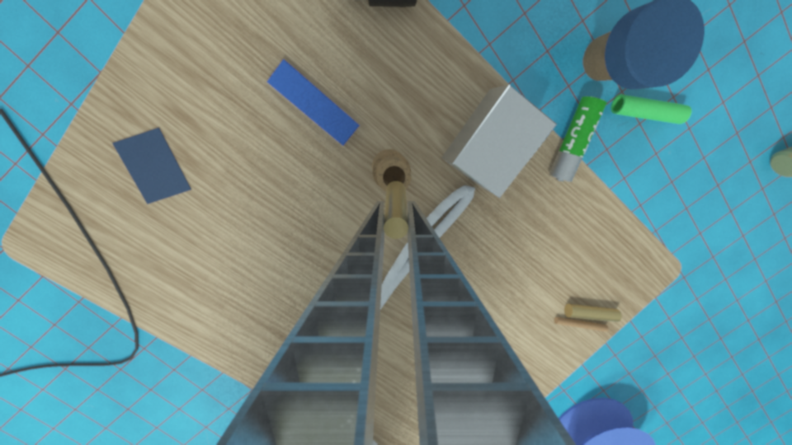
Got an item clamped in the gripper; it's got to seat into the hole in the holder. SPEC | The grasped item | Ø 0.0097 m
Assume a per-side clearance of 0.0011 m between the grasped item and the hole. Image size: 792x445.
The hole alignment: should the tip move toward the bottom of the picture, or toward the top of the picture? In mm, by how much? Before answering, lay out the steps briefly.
Tip at (396, 190), hole at (394, 177)
Gap along the axis ≈ 8.2 mm
Pushed straight in, it lands at (394, 187)
Its miss has a component of 9.9 px toward the bottom of the picture
Scale that way ≈ 1.9 px/mm
Offset = 9.9 / 1.9 = 5.2 mm
Final answer: up, 5.2 mm

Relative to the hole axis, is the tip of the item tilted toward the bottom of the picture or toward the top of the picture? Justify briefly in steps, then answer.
Tip at (396, 190)
30 mm back along its center line: (396, 217)
If it were straight, that would be at (402, 205)
The difference has a component of 12.4 px toward the bottom of the picture
At about 2.3 px/mm, that's 12.4 / 2.3 = 5.4 mm
Its rear end leans asin(5.4 / 30) = 10° that way, so its tip points toward the top of the picture
Final answer: up

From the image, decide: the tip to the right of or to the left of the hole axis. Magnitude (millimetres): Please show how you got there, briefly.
Tip at (396, 190), hole at (394, 177)
Gap along the axis ≈ 8.2 mm
Pushed straight in, it lands at (394, 187)
Its miss has a component of 0.5 px to the right
Scale that way ≈ 1.91 px/mm
Offset = 0.5 / 1.91 = 0.3 mm
Final answer: right, 0.3 mm

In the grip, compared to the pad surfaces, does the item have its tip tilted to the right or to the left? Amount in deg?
0°

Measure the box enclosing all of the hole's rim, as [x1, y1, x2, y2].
[382, 165, 405, 188]

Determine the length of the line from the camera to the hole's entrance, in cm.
17.6 cm
